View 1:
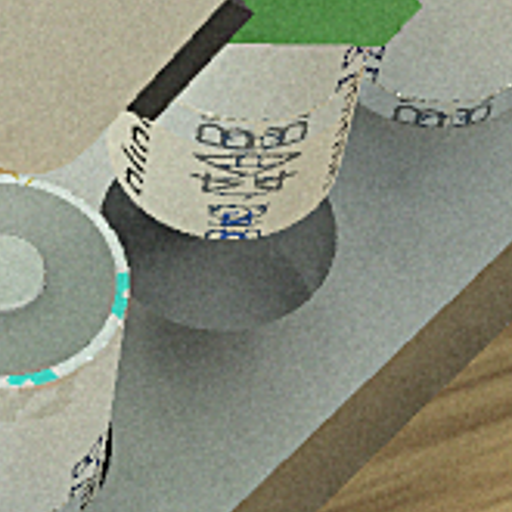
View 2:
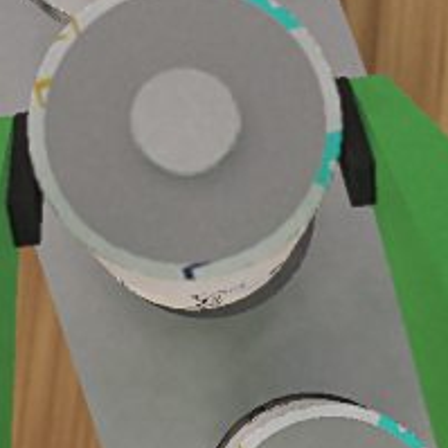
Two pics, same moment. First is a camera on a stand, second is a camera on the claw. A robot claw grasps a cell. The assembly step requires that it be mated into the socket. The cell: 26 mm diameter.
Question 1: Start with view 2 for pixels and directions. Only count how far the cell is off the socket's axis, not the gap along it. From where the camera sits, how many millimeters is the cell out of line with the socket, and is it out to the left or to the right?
1 mm, to the left
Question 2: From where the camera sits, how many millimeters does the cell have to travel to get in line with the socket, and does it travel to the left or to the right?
1 mm, to the right
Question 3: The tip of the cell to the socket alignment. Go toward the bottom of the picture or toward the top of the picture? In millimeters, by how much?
0 mm
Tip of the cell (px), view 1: (223, 144)
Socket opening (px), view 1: (217, 230)
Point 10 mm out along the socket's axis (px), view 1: (227, 178)
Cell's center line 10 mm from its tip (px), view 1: (234, 88)
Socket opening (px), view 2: (208, 210)
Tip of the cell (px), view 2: (194, 198)
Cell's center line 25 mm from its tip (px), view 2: (191, 167)
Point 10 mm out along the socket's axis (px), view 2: (207, 200)
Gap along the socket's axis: 15 mm
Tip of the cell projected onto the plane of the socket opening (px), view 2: (196, 212)
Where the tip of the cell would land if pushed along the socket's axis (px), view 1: (208, 221)
